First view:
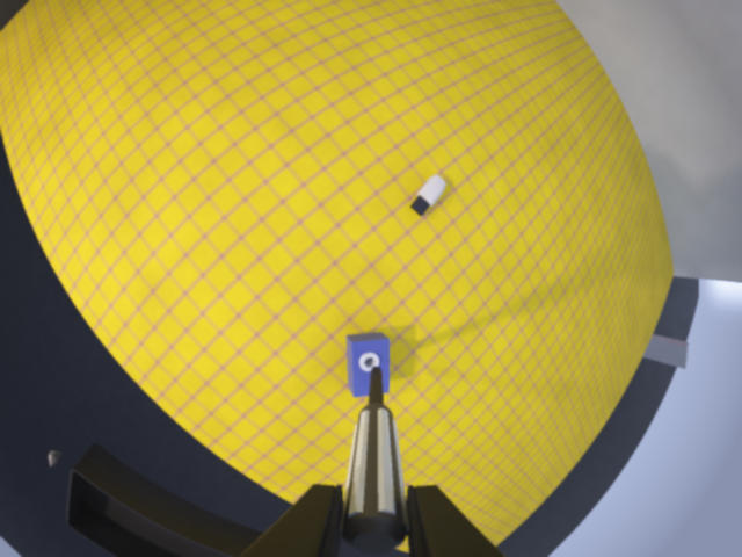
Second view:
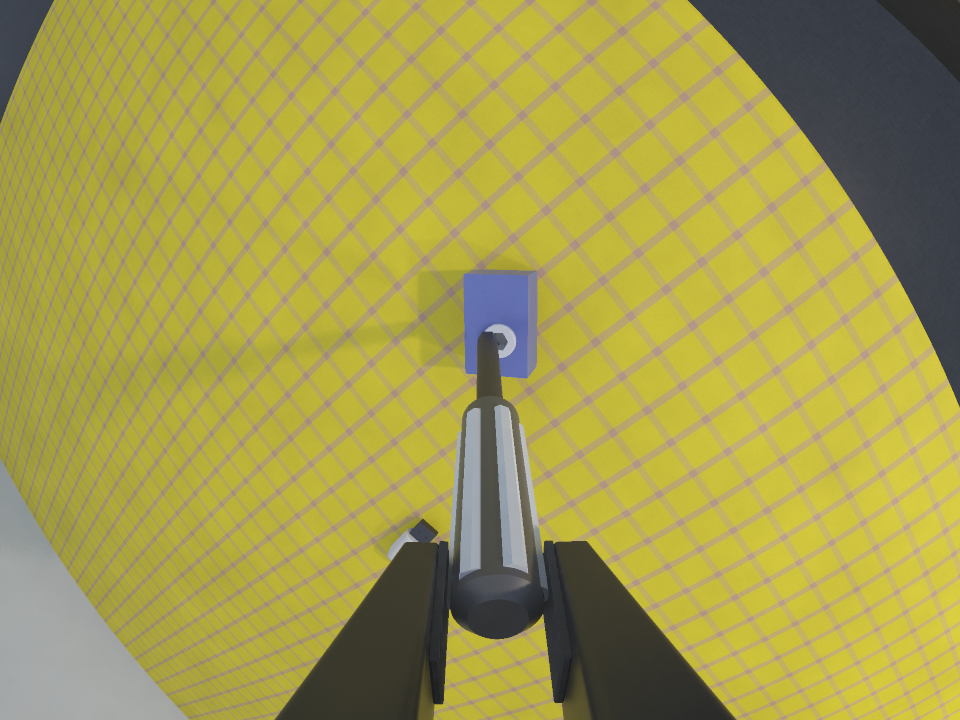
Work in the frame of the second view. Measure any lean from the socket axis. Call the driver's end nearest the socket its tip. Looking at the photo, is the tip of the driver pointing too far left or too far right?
It's pointing too far left.

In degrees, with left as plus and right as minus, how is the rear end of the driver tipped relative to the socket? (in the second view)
-18°

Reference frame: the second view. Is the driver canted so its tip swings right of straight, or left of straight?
Left

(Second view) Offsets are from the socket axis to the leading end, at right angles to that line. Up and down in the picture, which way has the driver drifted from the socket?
Up

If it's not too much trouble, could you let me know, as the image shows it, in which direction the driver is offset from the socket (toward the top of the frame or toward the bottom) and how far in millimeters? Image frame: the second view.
Toward the top of the frame, 3.0 mm

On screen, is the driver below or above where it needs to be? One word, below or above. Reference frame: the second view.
above

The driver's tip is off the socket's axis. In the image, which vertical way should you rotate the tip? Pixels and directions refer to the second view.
Down

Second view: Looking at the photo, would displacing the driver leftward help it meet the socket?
No

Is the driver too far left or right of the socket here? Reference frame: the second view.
left
